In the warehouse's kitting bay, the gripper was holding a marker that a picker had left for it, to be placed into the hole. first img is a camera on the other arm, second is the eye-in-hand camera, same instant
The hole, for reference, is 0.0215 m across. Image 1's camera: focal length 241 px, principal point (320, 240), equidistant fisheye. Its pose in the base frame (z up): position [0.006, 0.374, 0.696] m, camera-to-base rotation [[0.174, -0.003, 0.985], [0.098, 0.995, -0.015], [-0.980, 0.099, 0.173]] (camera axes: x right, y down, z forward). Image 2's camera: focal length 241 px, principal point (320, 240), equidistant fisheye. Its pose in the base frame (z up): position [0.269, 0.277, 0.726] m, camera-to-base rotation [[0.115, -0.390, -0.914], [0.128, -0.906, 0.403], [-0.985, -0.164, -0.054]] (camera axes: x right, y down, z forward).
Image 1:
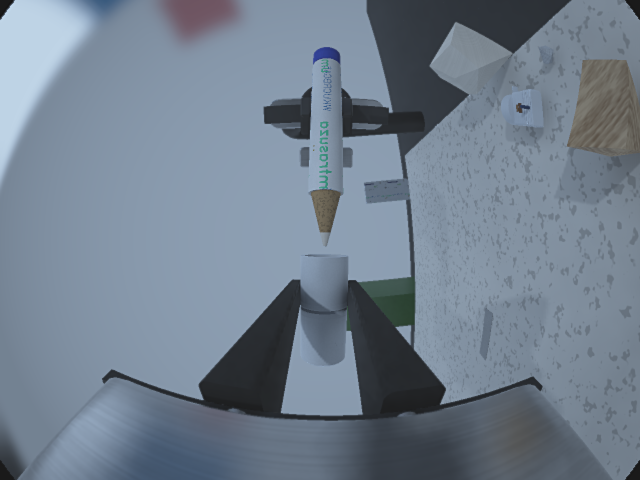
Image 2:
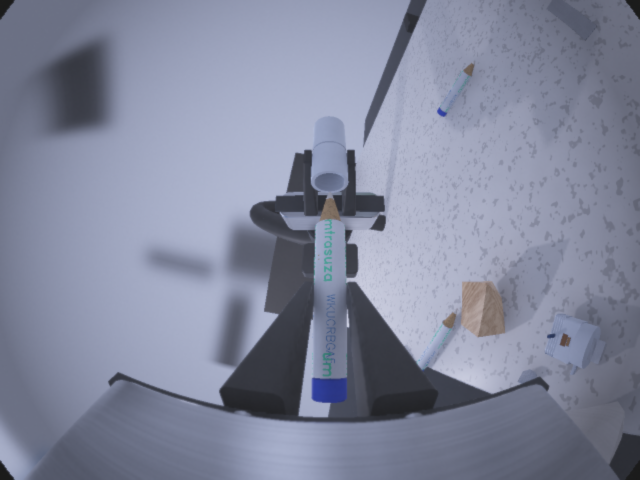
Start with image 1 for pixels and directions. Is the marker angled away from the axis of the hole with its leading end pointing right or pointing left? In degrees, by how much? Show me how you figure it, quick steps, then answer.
Leading end at (325, 246)
50 mm back along its center line: (326, 155)
If it were straight, that would be at (326, 153)
The difference has a component of 0.2 px right
At about 1.82 px/mm, that's 0.2 / 1.82 = 0.1 mm
Its tail end leans asin(0.1 / 50) = 0° that way
Answer: 0 degrees

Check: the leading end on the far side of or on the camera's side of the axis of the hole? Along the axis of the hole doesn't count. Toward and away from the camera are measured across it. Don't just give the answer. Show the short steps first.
Image 1: leading end at (325, 246), hole at (324, 255)
Image 2: leading end at (330, 192), hole at (329, 182)
Let g be the gap along the axis, d the offset away from image 1's camera, and s the offset to the right in image 1
s ≈ 0.2 mm
In image 1 it looks 4.9 mm out along the axis: 1.0 g + 0.07 d = 4.9
In image 2 it looks 7.1 mm out along the axis: 0.8 g - 0.6 d = 7.1
Solving: g = 5.2 mm, d = -4.8 mm
Answer: camera's side

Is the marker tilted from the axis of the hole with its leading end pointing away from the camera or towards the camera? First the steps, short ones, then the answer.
Leading end at (325, 246)
50 mm back along its center line: (326, 155)
If it were straight, that would be at (326, 153)
The difference has a component of 2.0 px away from the camera
At about 0.61 px/mm, that's 2.0 / 0.61 = 3.3 mm
Its tail end leans asin(3.3 / 50) = 4° that way, so its leading end points towards the camera
Answer: towards

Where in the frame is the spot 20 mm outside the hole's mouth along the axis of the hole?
(325, 218)

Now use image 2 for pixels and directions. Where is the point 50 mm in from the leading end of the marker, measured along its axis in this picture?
(330, 258)

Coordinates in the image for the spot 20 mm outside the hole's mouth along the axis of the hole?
(329, 207)

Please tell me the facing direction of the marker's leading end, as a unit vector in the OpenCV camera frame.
[0.02, -0.89, 0.45]

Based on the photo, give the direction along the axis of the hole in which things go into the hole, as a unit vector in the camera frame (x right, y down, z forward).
[0.02, -0.92, 0.39]

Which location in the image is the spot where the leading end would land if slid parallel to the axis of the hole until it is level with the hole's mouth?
(329, 186)

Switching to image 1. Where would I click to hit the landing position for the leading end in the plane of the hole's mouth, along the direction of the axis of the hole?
(324, 256)
